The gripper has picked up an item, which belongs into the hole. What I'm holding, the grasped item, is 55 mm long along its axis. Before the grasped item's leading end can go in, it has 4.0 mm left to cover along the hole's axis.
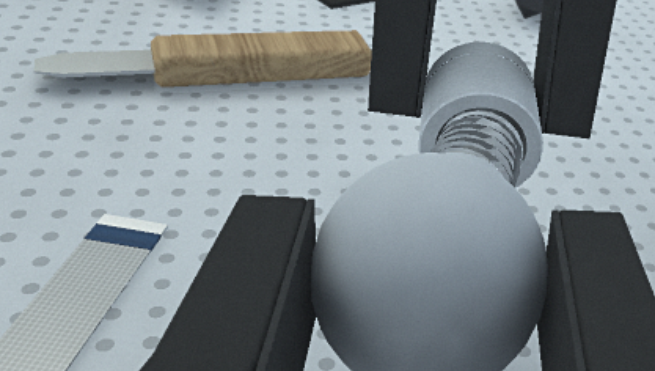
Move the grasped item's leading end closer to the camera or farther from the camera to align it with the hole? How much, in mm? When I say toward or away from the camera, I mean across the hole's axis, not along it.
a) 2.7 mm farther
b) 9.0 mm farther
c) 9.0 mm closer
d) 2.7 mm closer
a
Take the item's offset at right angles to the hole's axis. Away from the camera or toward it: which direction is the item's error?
Toward the camera.
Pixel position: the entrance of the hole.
(481, 147)
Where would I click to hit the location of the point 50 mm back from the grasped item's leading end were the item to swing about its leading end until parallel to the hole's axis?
(488, 342)
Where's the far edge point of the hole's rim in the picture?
(482, 186)
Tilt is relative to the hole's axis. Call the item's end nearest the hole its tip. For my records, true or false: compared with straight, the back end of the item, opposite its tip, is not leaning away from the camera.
True
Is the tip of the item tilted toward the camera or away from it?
away
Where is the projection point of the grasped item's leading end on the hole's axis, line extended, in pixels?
(481, 158)
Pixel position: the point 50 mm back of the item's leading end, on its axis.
(407, 326)
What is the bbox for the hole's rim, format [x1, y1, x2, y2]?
[435, 107, 526, 186]
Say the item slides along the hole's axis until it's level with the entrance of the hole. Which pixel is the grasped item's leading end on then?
(481, 136)
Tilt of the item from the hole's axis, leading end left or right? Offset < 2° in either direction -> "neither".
Right
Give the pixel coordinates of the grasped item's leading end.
(482, 147)
